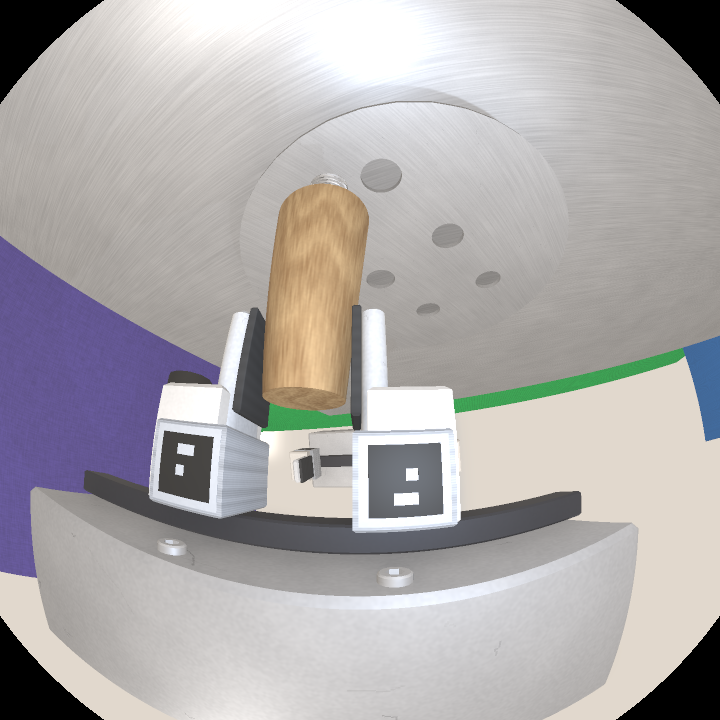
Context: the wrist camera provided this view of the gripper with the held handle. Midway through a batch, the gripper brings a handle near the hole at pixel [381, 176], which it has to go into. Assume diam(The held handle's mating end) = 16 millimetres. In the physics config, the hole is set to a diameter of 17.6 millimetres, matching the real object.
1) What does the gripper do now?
Move the handle 21.5 mm right. Then push it straight in.
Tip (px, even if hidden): (328, 188)
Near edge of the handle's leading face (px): (327, 173)
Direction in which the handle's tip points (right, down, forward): [0.00, -0.91, 0.41]
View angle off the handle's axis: 31°
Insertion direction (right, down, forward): [-0.02, -0.91, 0.41]
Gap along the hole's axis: 11.2 mm
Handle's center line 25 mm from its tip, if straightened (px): (324, 225)
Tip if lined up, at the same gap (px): (383, 188)
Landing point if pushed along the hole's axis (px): (330, 176)
